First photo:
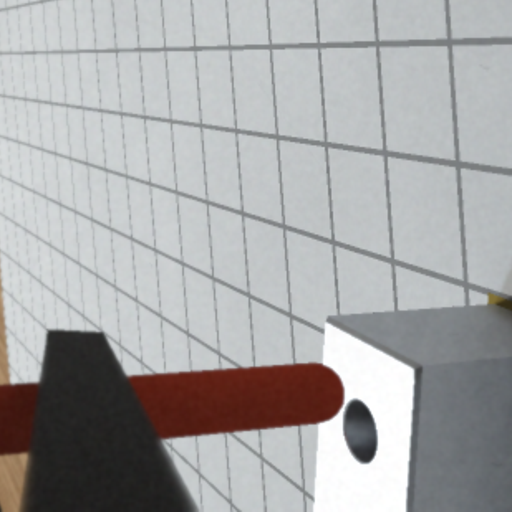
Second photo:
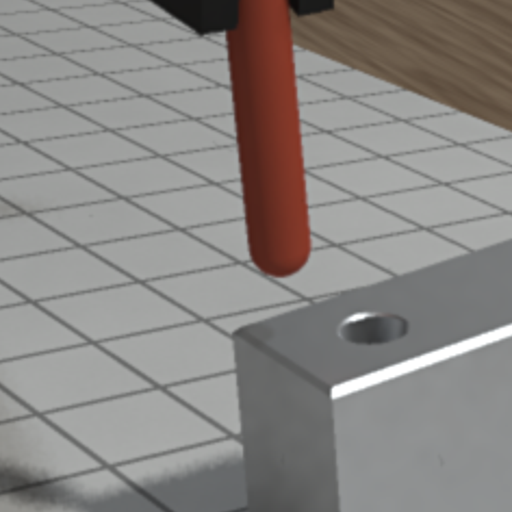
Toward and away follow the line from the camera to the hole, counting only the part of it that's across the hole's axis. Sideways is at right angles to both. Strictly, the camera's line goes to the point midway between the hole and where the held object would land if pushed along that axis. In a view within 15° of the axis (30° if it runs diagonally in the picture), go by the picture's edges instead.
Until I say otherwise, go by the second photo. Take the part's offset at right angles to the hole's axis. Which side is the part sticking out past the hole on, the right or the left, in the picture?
left
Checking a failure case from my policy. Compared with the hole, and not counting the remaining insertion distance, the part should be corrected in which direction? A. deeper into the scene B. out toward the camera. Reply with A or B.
B
